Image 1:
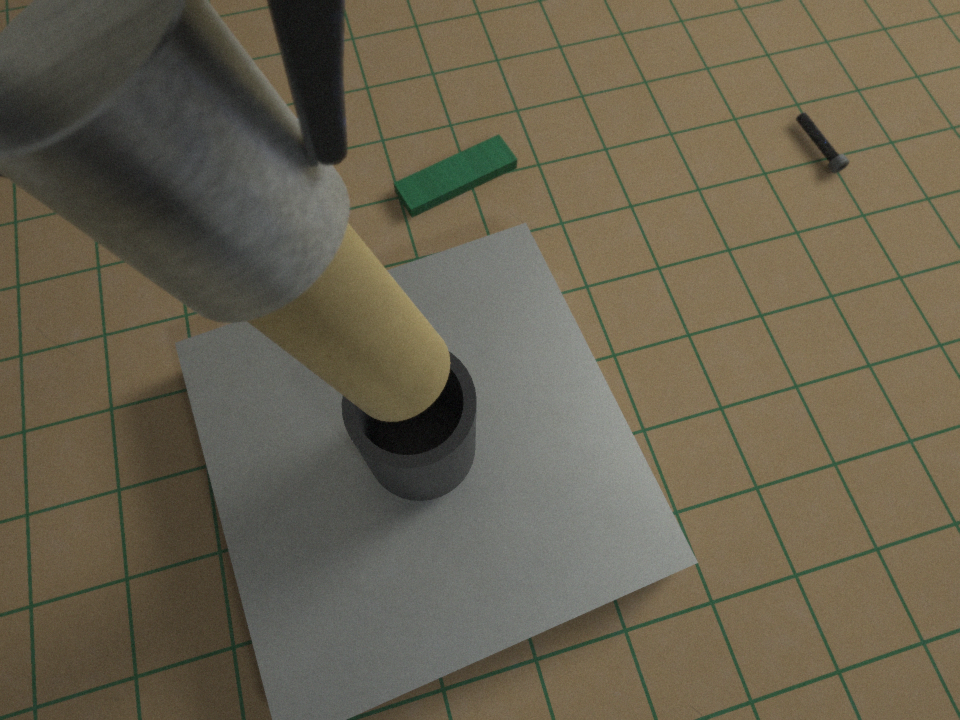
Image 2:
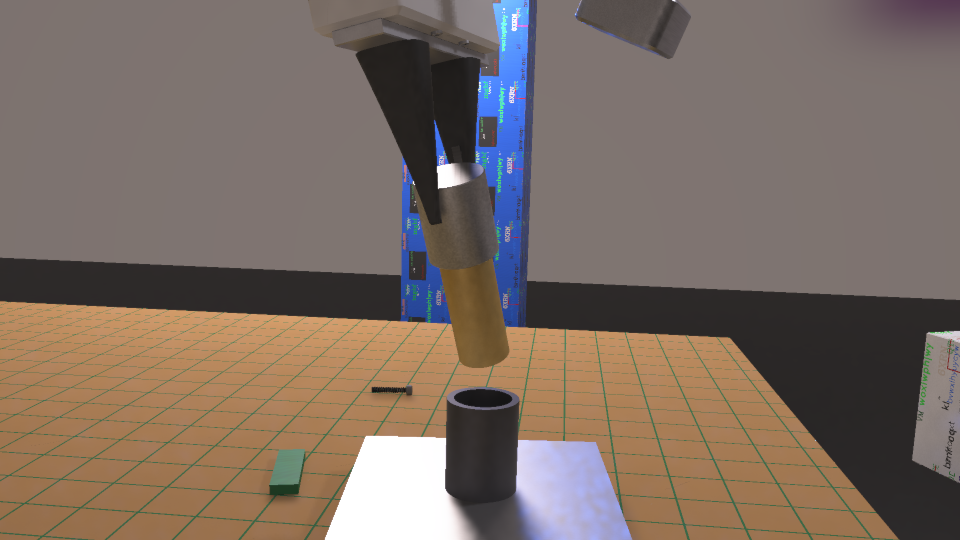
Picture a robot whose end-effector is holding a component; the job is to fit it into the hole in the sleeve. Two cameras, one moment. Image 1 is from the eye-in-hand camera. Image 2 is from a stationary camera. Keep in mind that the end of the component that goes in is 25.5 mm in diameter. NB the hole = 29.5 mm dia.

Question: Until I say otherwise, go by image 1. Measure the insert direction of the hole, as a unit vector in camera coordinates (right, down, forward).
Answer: [-0.01, 0.37, 0.93]
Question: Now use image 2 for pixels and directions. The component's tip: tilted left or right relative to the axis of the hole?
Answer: right
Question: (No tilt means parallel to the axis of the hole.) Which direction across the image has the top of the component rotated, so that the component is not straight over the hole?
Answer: Left
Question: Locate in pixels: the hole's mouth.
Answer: (483,397)
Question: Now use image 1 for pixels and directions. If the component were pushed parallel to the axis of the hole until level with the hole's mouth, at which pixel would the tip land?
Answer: (408,401)
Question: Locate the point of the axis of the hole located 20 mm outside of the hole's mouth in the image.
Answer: (402,375)
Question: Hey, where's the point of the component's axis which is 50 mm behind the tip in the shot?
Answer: (280,254)
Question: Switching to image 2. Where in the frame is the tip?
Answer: (484,353)
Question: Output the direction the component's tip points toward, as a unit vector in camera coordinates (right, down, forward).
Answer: [0.17, 0.89, 0.42]
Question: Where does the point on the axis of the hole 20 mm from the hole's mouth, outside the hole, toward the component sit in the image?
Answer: (484,359)
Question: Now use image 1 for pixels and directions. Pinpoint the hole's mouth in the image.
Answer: (409,401)
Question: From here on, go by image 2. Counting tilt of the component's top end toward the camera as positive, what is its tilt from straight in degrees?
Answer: 17°
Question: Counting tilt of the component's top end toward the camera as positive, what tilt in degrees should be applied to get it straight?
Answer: -17°
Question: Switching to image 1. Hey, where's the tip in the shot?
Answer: (400,371)
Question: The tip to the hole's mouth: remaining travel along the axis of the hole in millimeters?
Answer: 22.8 mm
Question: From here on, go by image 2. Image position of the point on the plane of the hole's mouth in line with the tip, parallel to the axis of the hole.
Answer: (482,398)
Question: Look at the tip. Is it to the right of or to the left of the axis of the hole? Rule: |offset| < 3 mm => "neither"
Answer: neither
